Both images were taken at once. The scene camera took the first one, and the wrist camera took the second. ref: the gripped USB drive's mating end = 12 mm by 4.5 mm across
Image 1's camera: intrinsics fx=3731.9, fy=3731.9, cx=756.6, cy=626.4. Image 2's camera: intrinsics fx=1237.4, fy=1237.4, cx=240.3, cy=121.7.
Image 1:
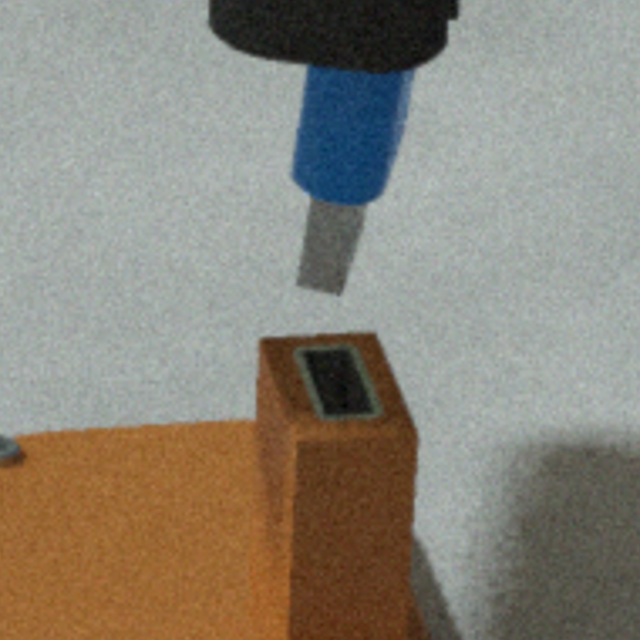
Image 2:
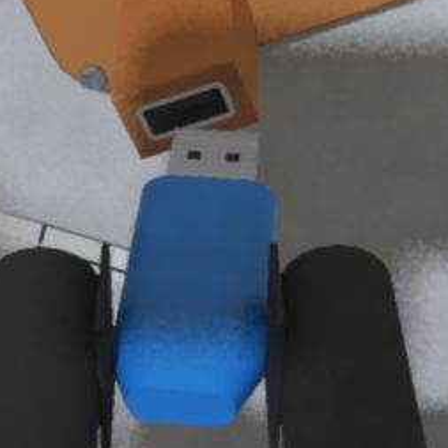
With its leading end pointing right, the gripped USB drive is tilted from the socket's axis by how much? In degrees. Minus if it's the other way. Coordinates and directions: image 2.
5
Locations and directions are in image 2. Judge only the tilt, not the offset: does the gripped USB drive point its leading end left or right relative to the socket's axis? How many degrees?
Right, 5°
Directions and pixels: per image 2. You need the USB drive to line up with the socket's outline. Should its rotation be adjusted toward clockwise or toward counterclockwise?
It should be adjusted toward counterclockwise.
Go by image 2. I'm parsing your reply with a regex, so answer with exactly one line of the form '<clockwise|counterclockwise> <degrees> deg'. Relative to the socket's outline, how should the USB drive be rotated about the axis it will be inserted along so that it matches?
counterclockwise 21 deg
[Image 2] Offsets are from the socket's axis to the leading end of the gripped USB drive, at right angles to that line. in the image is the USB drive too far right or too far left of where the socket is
too far right
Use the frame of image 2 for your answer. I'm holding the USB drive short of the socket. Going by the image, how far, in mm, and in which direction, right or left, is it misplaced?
4.6 mm, right
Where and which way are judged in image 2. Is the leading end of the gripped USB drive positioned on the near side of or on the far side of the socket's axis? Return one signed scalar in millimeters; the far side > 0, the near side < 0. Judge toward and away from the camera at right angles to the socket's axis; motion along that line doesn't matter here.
-2.1
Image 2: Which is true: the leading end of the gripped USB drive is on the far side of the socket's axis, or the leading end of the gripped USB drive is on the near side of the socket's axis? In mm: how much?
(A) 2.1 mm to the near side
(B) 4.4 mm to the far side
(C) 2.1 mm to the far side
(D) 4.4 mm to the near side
A
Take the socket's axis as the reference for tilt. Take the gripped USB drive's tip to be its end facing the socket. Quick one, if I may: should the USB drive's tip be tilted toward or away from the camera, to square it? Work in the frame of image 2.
Away
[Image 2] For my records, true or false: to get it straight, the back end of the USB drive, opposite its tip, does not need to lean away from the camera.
True
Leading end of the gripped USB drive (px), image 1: [329, 258]
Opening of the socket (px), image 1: [337, 382]
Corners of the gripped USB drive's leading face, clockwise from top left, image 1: [318, 218], [363, 229], [341, 298], [295, 287]
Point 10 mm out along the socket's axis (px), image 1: [342, 292]
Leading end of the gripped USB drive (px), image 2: [217, 141]
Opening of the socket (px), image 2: [185, 111]
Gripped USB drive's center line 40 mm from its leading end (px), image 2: [186, 365]
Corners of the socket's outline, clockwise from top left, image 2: [141, 111], [218, 86], [230, 111], [153, 136]
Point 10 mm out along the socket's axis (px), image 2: [184, 149]
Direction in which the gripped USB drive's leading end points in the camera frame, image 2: [0.08, -0.64, 0.77]
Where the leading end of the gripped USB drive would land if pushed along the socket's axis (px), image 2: [216, 100]
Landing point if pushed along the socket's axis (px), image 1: [324, 356]
